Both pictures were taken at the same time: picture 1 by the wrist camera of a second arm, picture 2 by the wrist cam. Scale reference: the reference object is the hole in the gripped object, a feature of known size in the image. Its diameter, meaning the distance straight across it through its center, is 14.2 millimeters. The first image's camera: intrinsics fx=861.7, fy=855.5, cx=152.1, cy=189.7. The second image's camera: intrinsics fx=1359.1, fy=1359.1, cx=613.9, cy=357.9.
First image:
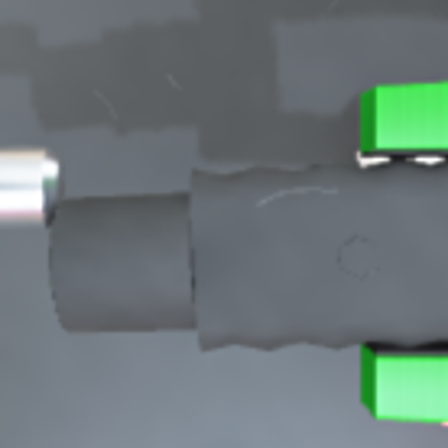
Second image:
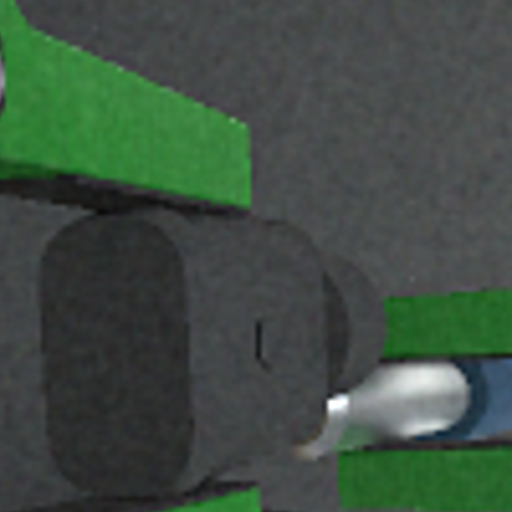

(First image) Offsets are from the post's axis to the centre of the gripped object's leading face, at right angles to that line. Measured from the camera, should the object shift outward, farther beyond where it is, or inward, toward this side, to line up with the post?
Outward
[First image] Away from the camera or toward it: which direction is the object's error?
Toward the camera.
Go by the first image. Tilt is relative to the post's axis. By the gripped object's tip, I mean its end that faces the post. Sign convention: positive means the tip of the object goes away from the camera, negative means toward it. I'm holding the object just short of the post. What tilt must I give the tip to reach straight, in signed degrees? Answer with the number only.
-8
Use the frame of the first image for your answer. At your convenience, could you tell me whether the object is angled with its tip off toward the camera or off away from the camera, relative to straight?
Away
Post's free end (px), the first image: (60, 188)
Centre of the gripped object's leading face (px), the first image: (68, 265)
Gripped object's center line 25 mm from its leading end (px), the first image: (223, 259)
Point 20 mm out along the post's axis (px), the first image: (182, 188)
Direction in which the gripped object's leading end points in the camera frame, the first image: [-0.98, 0.06, 0.16]
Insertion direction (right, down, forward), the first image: [-1.00, 0.00, 0.03]
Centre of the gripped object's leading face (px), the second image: (311, 325)
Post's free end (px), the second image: (297, 413)
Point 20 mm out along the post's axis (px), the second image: (233, 422)
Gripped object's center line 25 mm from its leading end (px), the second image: (256, 334)
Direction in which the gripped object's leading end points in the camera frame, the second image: [0.05, -0.07, 1.00]
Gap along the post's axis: 0.2 cm
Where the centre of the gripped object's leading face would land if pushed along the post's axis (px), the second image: (316, 325)
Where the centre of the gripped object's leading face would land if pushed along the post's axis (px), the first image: (57, 265)
